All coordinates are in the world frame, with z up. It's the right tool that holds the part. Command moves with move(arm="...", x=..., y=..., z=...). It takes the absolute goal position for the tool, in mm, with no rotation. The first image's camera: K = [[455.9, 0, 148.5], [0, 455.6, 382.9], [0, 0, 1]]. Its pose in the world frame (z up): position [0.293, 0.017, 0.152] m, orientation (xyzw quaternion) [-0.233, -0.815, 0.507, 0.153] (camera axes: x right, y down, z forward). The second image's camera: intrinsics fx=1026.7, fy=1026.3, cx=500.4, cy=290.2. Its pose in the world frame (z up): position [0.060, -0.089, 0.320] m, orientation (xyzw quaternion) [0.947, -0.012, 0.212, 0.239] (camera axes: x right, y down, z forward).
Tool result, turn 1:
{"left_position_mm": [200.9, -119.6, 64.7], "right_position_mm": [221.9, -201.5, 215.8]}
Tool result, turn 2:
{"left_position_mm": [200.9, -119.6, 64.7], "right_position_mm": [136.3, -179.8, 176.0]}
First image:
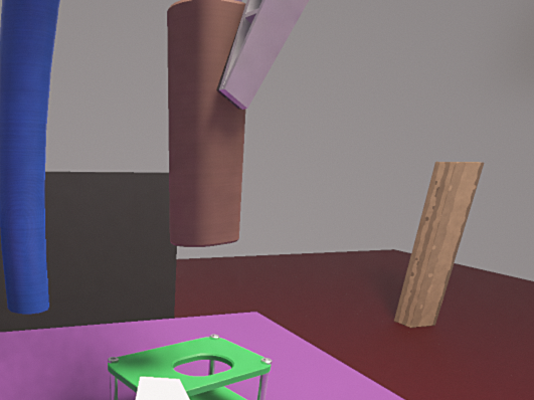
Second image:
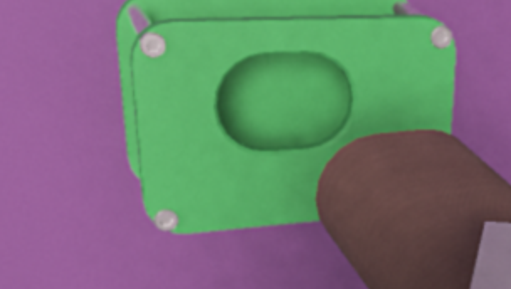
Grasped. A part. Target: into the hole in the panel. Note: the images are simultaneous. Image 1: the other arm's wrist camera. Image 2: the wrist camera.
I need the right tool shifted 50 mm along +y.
move(arm="right", x=136.3, y=-129.8, z=176.0)
